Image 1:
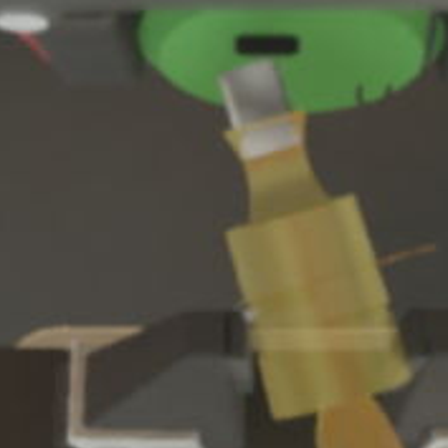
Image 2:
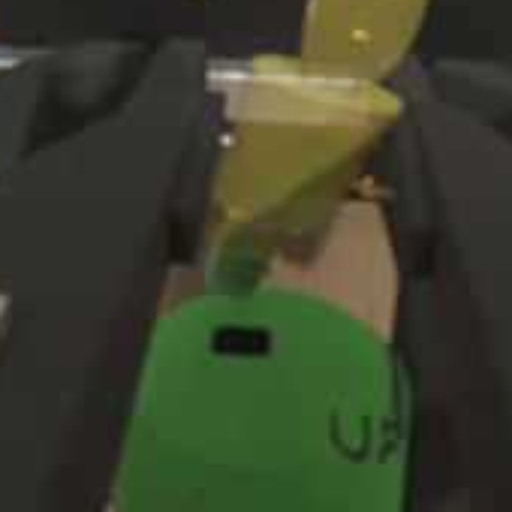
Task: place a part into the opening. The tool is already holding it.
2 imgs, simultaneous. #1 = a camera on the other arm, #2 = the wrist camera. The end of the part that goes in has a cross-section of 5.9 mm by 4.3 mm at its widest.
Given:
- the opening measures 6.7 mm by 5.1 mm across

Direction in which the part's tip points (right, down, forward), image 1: [-0.28, -0.96, -0.03]
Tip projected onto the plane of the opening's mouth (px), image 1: (247, 24)
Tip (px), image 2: (230, 280)
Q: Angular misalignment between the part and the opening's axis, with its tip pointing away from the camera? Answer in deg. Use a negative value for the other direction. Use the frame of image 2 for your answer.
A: 24
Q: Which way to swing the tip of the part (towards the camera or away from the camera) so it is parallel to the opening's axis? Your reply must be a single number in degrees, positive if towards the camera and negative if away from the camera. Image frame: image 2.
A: 24
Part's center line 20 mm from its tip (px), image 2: (281, 177)
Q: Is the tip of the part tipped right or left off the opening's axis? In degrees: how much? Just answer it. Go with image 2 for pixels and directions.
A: 14° left
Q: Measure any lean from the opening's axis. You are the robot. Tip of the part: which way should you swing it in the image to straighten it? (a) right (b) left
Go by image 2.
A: a
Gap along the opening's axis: 0.46 cm
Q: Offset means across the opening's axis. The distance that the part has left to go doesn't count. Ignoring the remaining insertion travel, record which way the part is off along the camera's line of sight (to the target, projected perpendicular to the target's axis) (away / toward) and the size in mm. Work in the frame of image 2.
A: Away, 4.8 mm
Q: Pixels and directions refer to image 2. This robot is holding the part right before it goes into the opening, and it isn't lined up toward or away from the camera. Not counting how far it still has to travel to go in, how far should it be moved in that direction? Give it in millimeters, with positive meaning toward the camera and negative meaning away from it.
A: +4.8 mm
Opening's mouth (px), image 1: (266, 45)
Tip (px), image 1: (247, 66)
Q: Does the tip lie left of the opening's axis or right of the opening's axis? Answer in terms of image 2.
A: Left
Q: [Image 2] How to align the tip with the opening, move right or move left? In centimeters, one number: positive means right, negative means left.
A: 0.15
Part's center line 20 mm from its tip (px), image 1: (304, 263)
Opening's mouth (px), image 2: (241, 340)
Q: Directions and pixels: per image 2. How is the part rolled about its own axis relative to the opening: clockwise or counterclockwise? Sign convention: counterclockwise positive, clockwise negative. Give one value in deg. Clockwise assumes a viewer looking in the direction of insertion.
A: 0
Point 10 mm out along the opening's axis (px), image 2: (243, 263)
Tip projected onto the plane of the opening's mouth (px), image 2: (229, 313)
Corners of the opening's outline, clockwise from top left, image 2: (214, 324), (273, 327), (270, 358), (208, 354)
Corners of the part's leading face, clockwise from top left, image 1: (217, 73), (278, 56), (275, 59), (217, 75)
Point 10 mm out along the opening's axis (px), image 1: (266, 136)
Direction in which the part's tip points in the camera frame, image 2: [-0.31, 0.70, 0.64]
